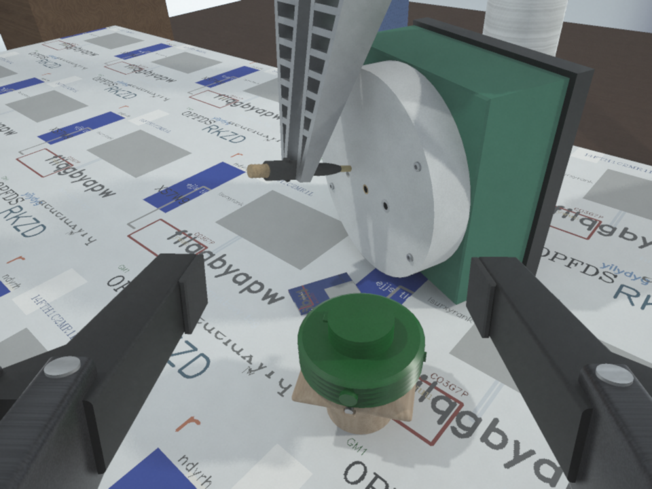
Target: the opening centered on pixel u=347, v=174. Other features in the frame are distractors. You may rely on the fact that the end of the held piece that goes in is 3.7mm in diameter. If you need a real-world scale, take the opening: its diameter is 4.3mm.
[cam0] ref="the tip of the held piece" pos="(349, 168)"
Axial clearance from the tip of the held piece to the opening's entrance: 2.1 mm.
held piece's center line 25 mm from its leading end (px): (314, 169)
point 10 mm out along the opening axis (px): (333, 178)
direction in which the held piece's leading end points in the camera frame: [0.80, -0.11, 0.58]
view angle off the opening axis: 65°
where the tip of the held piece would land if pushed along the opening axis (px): (353, 167)
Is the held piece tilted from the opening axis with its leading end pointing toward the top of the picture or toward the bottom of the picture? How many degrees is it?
down, 11°
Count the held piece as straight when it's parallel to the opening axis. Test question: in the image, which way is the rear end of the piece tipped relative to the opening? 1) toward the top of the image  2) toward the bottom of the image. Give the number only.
1
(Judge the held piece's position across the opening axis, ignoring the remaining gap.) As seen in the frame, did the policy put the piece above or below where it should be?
Above
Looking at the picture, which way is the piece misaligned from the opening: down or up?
Up
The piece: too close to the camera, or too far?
Too close
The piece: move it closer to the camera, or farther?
Farther
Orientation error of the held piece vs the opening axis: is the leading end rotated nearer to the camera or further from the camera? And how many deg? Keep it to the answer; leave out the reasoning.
further, 14°
